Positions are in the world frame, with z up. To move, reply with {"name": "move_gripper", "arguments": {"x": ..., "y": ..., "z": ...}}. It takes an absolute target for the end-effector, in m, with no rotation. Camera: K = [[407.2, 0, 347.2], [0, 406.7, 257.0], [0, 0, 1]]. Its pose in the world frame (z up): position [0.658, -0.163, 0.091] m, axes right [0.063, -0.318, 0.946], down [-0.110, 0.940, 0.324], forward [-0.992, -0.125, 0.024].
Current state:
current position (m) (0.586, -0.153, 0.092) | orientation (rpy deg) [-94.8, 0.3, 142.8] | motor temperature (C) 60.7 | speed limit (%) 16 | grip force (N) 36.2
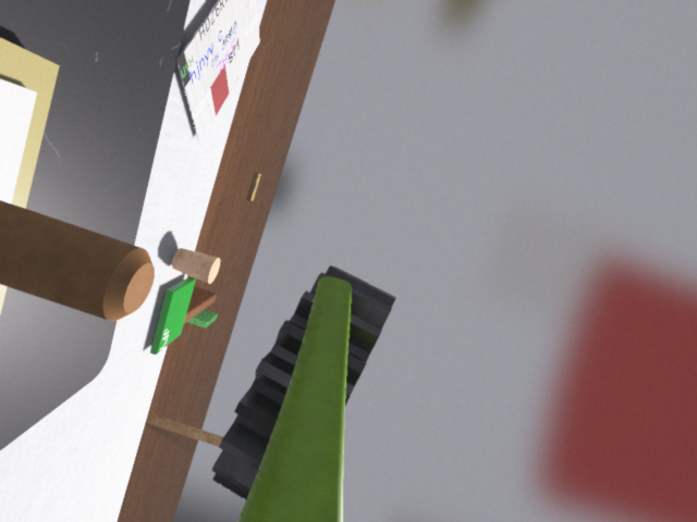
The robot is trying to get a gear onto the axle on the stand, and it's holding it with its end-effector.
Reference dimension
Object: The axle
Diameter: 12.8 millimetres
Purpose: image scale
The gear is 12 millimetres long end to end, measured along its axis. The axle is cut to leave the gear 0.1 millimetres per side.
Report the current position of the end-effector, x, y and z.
(0.586, -0.153, 0.092)
